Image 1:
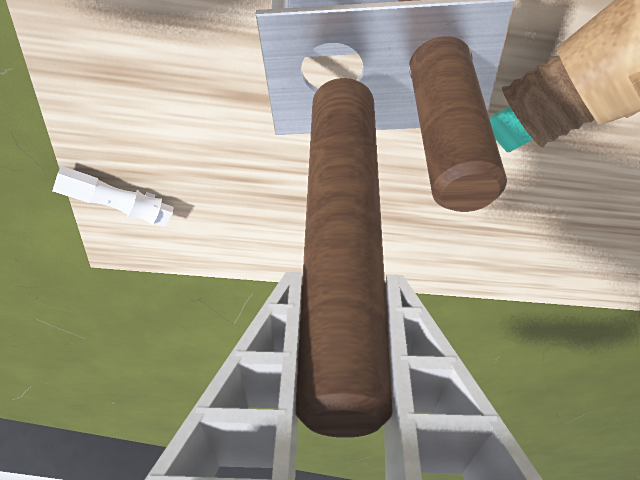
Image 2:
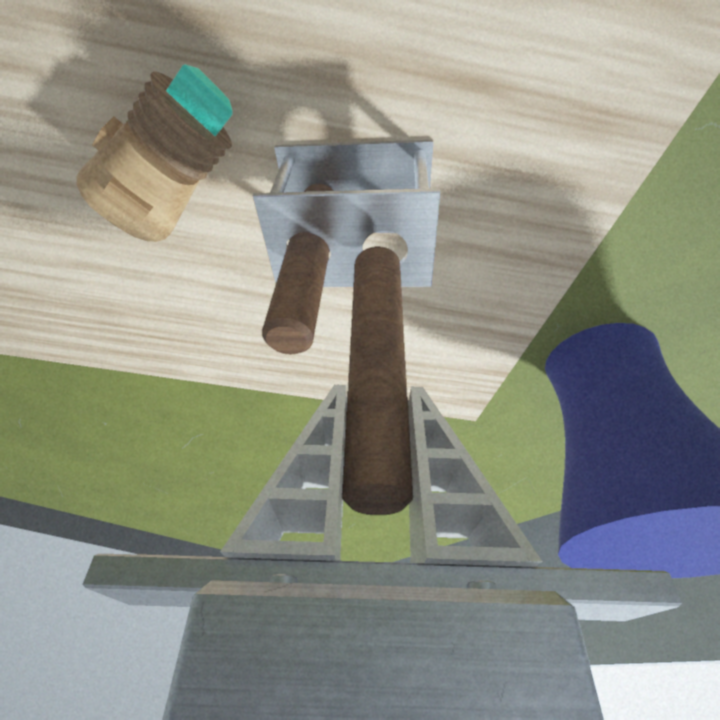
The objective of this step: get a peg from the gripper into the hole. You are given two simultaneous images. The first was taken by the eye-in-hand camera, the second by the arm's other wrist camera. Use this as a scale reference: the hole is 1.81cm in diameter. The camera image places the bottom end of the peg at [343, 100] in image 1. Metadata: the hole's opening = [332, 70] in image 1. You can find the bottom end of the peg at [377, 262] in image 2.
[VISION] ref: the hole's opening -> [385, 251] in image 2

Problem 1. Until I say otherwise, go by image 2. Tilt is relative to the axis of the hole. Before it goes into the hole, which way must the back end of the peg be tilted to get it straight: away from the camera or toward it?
The back end must be tilted 1.9° toward the camera.

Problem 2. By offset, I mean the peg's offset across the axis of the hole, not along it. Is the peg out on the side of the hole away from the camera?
No

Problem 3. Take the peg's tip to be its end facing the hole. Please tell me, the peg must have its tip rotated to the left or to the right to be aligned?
To the right.

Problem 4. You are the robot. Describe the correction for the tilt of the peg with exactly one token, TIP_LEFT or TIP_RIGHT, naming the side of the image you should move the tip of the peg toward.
TIP_RIGHT
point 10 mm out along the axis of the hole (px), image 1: [333, 92]
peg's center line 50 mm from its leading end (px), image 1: [343, 237]
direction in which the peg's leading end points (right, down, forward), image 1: [0.03, -0.78, 0.63]
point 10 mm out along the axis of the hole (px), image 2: [384, 266]
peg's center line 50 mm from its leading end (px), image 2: [377, 366]
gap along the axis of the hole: 10.6 mm
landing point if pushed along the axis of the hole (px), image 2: [378, 245]
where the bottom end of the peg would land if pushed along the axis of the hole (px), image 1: [342, 76]
